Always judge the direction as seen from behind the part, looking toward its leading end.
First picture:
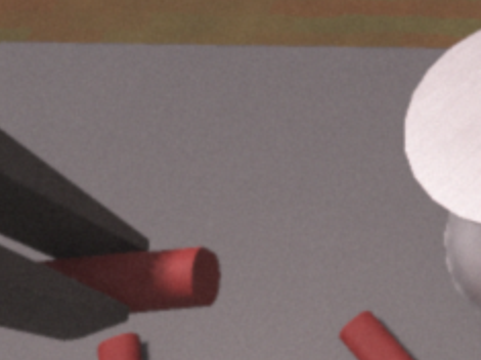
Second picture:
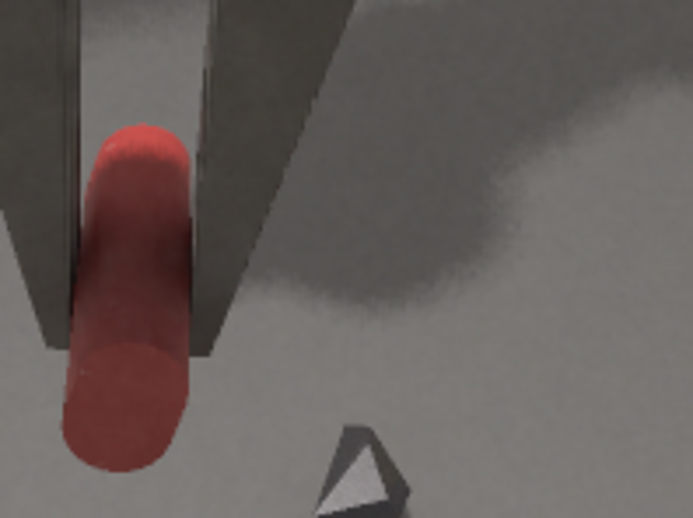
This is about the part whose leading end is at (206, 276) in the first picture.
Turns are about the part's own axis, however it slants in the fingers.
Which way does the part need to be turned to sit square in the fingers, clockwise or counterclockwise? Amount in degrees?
counterclockwise, 15°
